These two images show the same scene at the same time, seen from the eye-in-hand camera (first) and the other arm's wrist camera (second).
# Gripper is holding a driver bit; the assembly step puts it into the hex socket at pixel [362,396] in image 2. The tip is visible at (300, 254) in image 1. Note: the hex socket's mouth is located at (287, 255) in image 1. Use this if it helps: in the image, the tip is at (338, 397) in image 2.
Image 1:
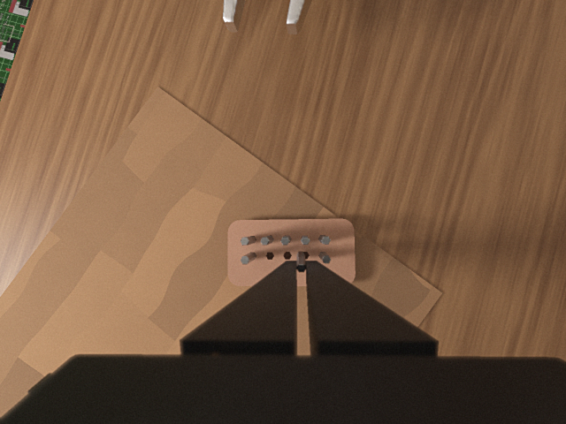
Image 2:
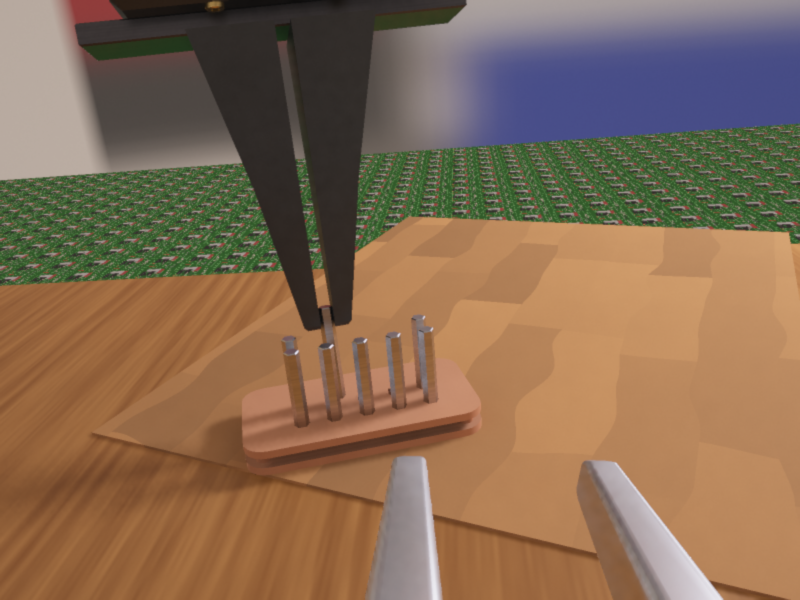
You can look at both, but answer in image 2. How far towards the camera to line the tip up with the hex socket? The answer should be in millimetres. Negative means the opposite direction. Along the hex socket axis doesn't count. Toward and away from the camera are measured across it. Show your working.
Tip at (338, 397), hex socket at (362, 396)
Gap along the axis ≈ 1.8 mm
Pushed straight in, it lands at (339, 402)
Its miss has a component of 2.1 px nearer to the camera
Scale that way ≈ 1.56 px/mm
Offset = 2.1 / 1.56 = 1.3 mm
Answer: -1.3
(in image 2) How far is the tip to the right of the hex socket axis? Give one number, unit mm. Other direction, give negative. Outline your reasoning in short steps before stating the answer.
Tip at (338, 397), hex socket at (362, 396)
Gap along the axis ≈ 1.8 mm
Pushed straight in, it lands at (339, 402)
Its miss has a component of 23.5 px to the left
Scale that way ≈ 3.12 px/mm
Offset = 23.5 / 3.12 = 7.5 mm
Answer: -7.5
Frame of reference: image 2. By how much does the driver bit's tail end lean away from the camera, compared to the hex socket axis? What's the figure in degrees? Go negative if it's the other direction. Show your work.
If it were straight, the driver bit would be seen about 60° from end-on
It's seen about 68° from end-on
Its tail end leans 68 - 60 = 8° further from the camera, so its tip points nearer to the camera
Answer: 8
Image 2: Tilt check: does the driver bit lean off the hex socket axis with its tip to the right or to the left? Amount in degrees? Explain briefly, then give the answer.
Tip at (338, 397)
30 mm back along its center line: (324, 307)
If it were straight, that would be at (327, 311)
The difference has a component of 2.2 px to the left
At about 3.28 px/mm, that's 2.2 / 3.28 = 0.7 mm
Its tail end leans asin(0.7 / 30) = 1° that way, so its tip points to the right
Answer: 1° right
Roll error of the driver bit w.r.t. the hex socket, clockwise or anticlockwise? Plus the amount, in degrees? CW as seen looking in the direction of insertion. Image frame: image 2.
Unclear from this view: probably between 14° clockwise and 15° anticlockwise. A closer look or another angle would help.
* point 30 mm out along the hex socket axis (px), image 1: (284, 261)
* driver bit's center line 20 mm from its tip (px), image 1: (301, 263)
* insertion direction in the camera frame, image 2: [0.09, 0.92, 0.37]
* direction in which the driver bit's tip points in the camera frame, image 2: [0.12, 0.96, 0.25]
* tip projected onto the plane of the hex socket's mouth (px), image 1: (300, 254)
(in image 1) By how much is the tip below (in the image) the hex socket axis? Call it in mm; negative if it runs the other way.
-0.8
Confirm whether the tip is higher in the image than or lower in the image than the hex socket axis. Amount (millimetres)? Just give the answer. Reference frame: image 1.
0.8 mm higher
